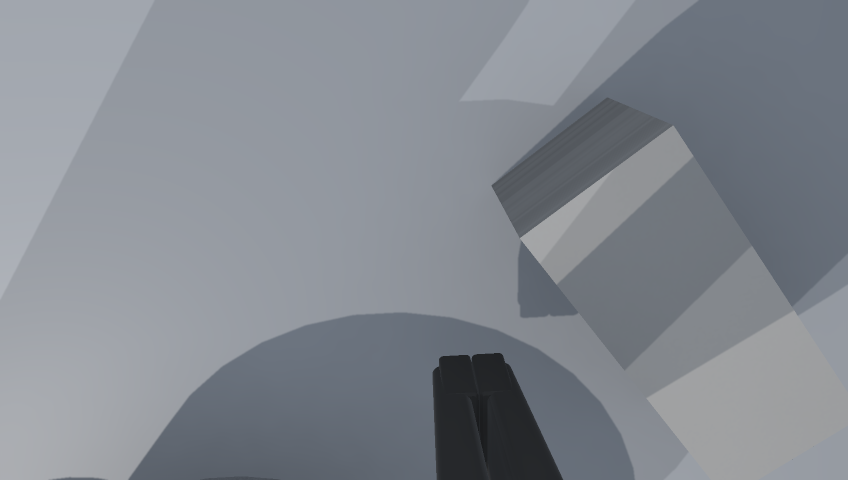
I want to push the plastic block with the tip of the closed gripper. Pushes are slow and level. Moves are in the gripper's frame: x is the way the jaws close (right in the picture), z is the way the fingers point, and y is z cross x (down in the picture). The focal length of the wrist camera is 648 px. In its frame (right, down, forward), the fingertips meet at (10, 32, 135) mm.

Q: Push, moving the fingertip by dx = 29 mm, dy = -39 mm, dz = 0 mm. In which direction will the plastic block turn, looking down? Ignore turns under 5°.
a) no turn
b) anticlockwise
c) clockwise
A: c

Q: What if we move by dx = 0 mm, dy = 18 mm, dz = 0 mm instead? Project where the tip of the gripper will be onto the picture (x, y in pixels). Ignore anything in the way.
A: (472, 467)
